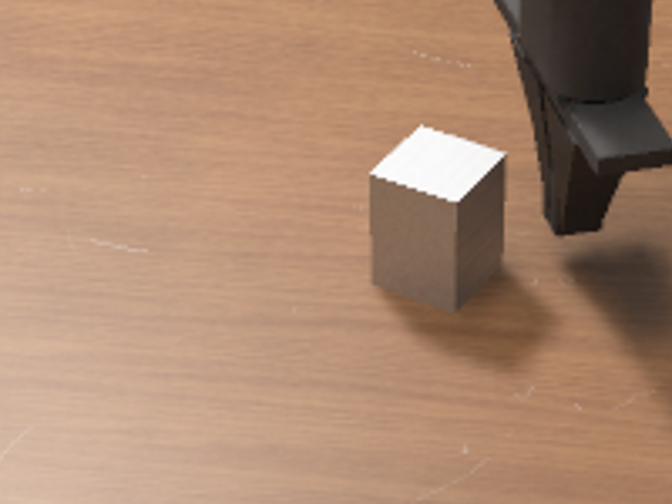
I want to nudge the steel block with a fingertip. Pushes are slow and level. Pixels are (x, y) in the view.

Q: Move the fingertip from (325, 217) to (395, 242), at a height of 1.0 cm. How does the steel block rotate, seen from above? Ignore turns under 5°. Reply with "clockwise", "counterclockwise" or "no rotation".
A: counterclockwise

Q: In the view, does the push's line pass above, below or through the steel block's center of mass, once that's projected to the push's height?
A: Below it

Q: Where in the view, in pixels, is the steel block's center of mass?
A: (437, 219)

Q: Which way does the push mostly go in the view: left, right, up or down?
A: right
